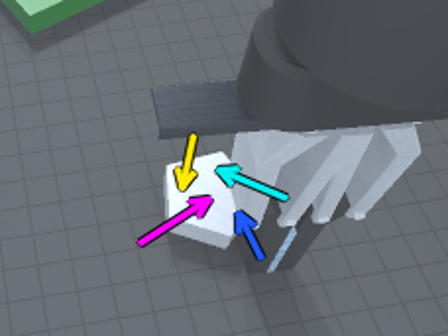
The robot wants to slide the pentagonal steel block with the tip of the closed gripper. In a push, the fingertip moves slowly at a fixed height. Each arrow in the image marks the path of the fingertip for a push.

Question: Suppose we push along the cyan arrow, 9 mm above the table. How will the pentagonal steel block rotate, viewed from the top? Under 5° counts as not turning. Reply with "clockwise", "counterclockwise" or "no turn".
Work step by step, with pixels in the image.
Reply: The push goes from (285, 197) to (219, 170).
In the image, it goes mostly left.
The center of mass is at (207, 198).
The push's line passes above the center of mass.
Pushing left, above the center of mass, turns it counterclockwise.
Answer: counterclockwise
